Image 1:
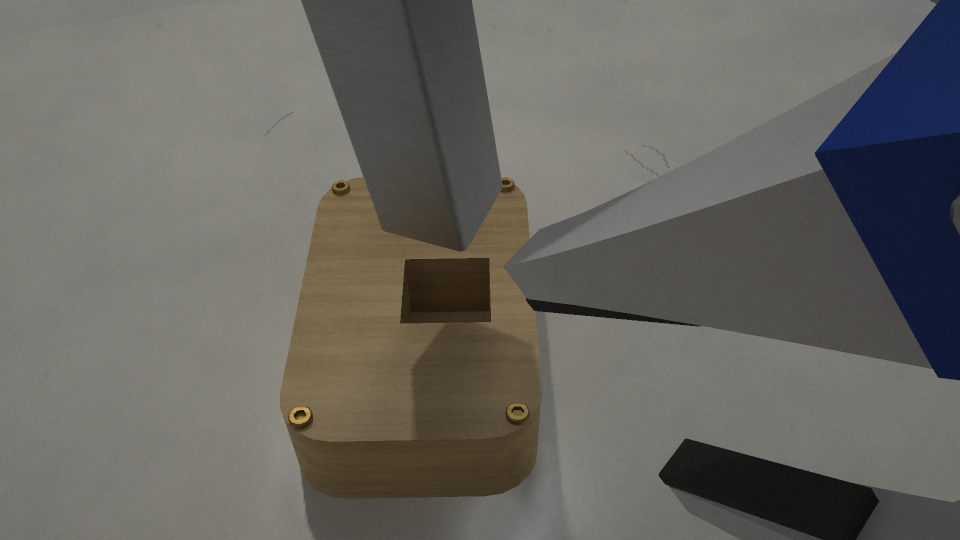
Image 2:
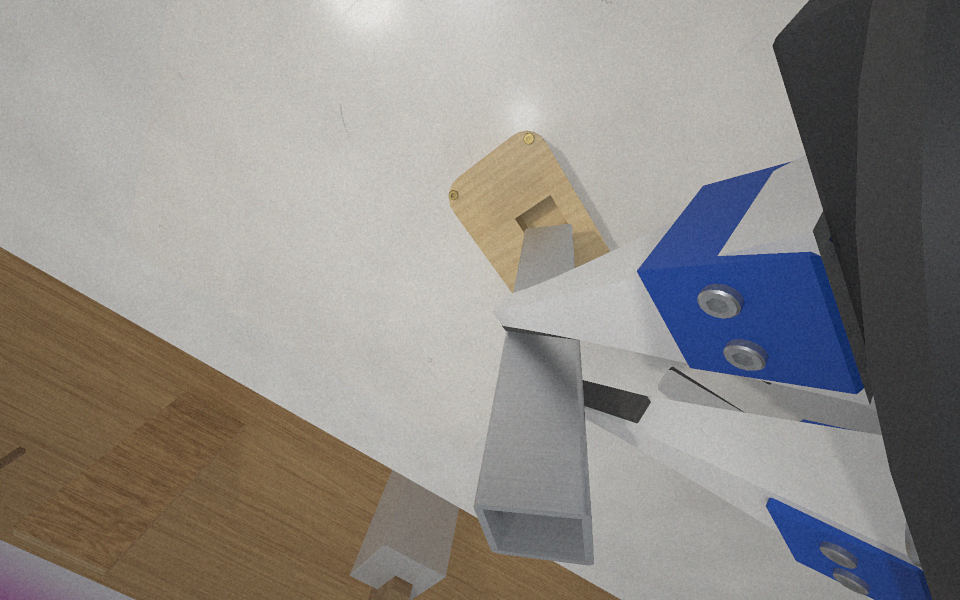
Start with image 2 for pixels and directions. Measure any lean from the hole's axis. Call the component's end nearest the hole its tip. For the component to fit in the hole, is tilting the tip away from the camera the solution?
Yes
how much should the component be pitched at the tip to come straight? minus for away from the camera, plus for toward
-8°
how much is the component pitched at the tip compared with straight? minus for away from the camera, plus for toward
+8°
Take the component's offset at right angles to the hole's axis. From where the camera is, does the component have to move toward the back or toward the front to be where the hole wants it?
front
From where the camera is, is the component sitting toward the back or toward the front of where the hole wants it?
back
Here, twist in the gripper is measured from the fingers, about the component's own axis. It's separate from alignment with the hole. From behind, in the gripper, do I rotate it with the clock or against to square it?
against
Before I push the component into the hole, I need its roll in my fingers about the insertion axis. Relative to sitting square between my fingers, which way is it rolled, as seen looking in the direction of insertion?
Clockwise
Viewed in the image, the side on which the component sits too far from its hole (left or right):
Right
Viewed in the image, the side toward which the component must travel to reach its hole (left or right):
Left
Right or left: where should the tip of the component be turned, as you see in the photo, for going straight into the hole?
left
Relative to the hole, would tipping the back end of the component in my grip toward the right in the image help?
Yes
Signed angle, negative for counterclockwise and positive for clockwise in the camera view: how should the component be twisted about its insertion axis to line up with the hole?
-26°
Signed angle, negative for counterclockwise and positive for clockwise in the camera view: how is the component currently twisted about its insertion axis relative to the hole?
26°
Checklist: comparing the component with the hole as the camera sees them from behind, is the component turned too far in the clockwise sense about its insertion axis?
Yes
